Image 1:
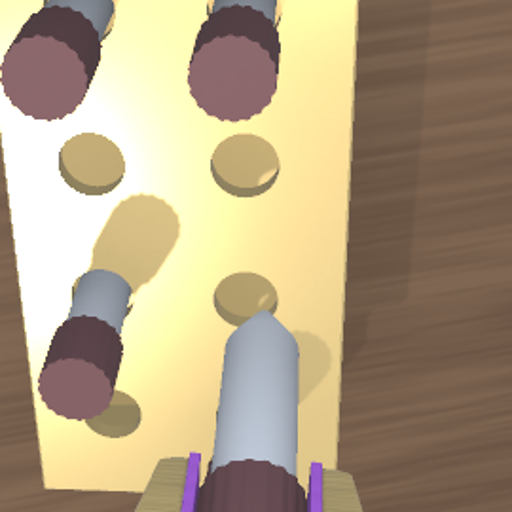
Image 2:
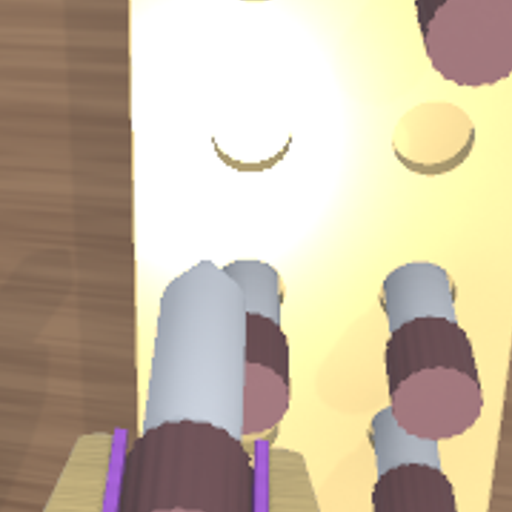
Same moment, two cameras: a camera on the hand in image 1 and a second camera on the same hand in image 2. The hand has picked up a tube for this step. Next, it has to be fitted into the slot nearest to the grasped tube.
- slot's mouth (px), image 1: (244, 166)
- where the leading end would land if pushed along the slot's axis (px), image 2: (217, 119)
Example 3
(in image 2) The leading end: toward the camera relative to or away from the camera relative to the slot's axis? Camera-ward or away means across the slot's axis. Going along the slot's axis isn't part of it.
toward
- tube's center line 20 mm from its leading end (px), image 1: (258, 405)
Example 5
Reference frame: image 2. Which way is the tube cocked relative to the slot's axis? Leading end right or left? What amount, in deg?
0°
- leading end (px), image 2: (206, 268)
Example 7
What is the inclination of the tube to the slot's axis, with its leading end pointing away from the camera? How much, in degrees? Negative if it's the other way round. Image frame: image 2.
0
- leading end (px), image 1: (264, 317)
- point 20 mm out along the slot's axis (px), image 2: (250, 201)
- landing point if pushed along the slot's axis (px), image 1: (274, 181)
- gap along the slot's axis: 42 mm
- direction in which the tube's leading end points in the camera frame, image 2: [0.10, -0.53, 0.84]
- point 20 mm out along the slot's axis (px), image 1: (237, 223)
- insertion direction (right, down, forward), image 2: [0.10, -0.53, 0.84]
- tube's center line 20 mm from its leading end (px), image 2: (198, 365)
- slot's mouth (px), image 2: (251, 136)
